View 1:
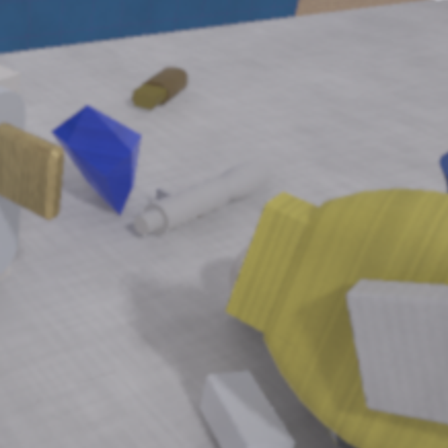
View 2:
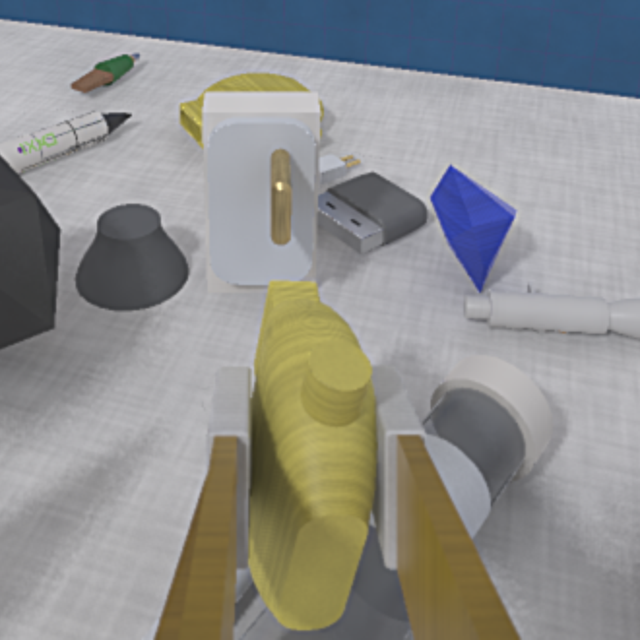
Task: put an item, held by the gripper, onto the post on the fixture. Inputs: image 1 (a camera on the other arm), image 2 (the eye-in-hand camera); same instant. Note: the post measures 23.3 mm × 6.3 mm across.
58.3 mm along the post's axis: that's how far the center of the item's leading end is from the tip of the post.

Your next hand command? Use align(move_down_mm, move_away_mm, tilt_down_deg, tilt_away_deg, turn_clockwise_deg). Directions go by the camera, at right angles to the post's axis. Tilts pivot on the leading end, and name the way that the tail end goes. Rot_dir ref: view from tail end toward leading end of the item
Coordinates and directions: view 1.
align(5.9, 4.3, -1, -7, -8)
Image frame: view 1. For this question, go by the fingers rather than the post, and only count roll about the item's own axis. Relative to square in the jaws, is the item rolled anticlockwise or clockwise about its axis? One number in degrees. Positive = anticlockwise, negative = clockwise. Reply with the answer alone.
-8
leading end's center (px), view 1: (253, 251)
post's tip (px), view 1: (58, 186)
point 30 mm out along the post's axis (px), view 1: (147, 229)
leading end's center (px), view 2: (284, 324)
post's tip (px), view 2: (281, 217)
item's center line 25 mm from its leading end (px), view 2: (296, 407)
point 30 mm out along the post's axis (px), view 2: (283, 277)
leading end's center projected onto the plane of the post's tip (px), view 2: (280, 197)
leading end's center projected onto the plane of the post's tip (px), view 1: (59, 163)
